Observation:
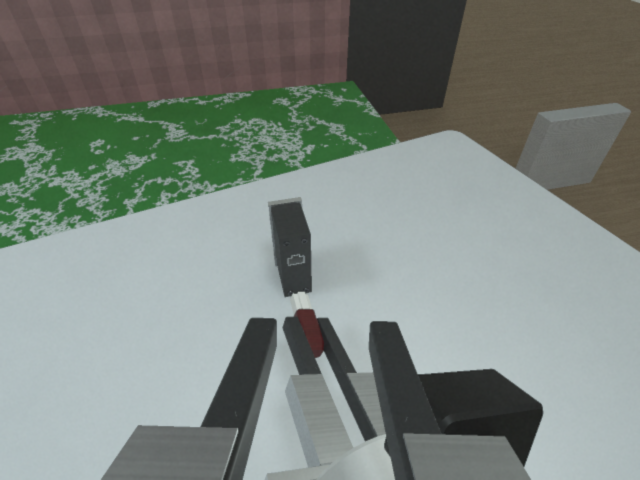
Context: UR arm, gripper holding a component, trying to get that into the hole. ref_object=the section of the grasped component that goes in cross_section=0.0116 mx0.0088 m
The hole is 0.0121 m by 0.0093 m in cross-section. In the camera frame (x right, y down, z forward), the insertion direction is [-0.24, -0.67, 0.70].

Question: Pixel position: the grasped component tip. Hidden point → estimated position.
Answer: [298, 296]
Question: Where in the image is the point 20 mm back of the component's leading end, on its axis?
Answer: [305, 319]
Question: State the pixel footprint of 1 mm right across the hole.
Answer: 1.3
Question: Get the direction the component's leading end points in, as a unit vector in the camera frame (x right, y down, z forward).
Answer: [-0.25, -0.67, 0.70]
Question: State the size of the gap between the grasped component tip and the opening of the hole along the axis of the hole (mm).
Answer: 37.2
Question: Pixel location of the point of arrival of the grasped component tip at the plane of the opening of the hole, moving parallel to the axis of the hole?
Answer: [289, 260]
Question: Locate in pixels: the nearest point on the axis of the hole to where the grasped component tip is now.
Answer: [306, 297]
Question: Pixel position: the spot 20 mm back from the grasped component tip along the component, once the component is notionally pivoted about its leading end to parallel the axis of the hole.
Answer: [304, 319]
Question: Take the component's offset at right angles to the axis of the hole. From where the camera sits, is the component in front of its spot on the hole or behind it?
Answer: in front
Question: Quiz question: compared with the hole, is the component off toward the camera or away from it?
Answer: Toward it
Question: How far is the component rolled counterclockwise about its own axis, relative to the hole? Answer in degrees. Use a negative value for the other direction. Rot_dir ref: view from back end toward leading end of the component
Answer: -21.6
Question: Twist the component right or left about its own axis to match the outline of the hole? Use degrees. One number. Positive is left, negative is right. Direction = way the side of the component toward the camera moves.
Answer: +21.6
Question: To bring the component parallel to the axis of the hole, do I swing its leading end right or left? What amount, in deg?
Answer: 0.6° right
